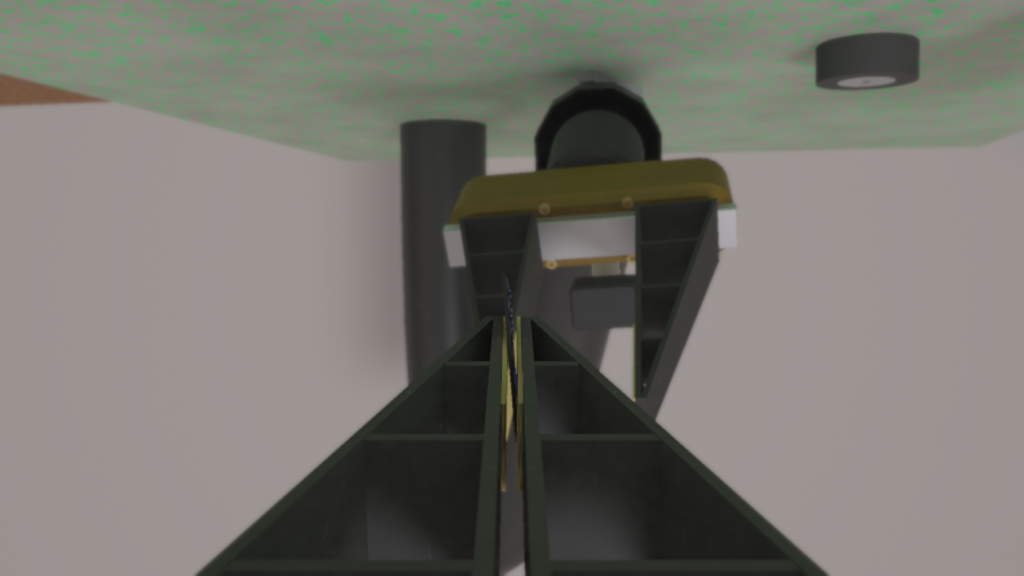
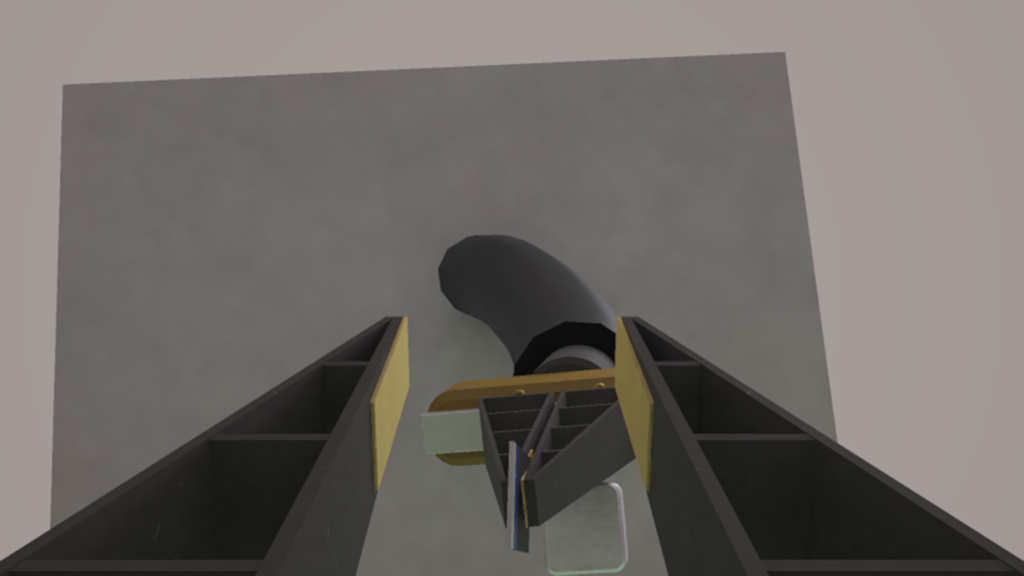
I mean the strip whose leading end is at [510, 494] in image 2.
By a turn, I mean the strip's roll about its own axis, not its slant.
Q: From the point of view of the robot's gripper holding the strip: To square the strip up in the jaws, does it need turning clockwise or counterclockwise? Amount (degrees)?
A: clockwise, 4.5°
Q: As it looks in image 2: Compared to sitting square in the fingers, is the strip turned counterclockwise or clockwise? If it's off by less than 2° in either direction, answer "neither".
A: clockwise
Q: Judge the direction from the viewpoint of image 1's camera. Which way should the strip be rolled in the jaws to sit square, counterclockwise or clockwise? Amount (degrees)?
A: clockwise, 4.5°
